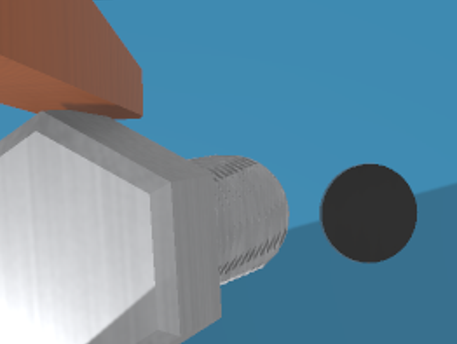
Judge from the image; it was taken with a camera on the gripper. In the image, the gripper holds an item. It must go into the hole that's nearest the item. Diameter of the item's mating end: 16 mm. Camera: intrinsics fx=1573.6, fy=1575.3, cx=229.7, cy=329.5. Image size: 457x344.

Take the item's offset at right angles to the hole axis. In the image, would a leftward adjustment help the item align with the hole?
No
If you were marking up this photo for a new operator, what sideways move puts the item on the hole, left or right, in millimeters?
Right, 4.6 mm
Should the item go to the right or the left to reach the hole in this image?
The right
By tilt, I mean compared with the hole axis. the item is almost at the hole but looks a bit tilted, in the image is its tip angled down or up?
its tip is angled up.
